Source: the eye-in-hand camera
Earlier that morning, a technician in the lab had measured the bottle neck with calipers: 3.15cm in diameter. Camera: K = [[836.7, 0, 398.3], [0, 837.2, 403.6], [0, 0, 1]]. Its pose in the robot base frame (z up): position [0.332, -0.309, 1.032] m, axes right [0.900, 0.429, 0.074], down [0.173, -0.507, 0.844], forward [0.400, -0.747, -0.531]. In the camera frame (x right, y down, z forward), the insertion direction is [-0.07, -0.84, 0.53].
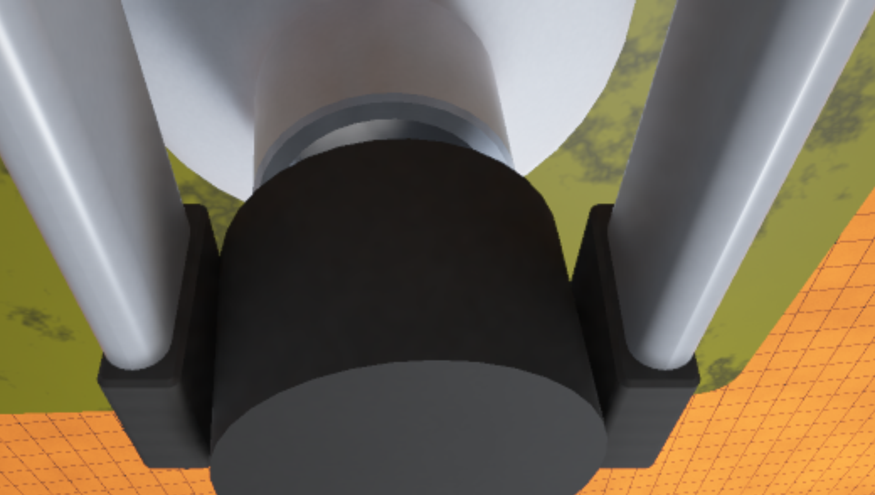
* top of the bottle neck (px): (386, 207)
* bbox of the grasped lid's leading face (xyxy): [221, 136, 558, 367]
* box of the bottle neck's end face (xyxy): [258, 101, 511, 289]
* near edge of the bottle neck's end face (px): (376, 102)
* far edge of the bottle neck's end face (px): (393, 289)
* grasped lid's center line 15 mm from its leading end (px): (401, 386)
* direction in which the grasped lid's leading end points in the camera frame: [-0.07, -0.84, 0.53]
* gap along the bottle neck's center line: 12.7 mm
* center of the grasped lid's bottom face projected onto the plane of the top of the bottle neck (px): (383, 188)
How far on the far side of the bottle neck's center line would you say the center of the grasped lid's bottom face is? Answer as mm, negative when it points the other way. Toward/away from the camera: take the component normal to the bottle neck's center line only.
-3.2
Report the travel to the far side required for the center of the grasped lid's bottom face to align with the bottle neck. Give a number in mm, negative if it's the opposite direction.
3.2
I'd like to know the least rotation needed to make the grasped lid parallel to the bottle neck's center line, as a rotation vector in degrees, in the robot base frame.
[0, 0, 0]
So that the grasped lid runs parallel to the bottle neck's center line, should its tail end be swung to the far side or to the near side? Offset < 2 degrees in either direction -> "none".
none
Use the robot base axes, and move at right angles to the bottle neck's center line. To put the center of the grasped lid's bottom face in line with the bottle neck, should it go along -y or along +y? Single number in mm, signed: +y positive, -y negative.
-2.7
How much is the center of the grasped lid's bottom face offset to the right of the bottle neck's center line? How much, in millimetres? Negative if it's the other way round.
-0.1
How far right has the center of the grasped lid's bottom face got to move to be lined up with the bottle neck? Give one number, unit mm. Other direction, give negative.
0.1
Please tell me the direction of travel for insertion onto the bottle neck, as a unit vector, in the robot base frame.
[0.00, 0.00, -1.00]
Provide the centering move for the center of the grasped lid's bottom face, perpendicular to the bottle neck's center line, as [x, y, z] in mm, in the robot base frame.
[1.6, -2.7, 0.0]
